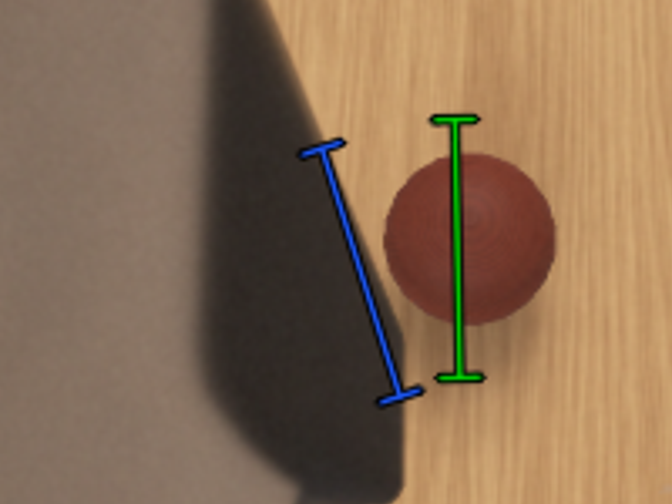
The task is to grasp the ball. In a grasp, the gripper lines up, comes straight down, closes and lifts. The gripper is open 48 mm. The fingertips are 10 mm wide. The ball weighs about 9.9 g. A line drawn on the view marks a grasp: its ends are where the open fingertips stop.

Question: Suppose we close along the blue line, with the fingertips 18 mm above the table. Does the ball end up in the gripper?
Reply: No.
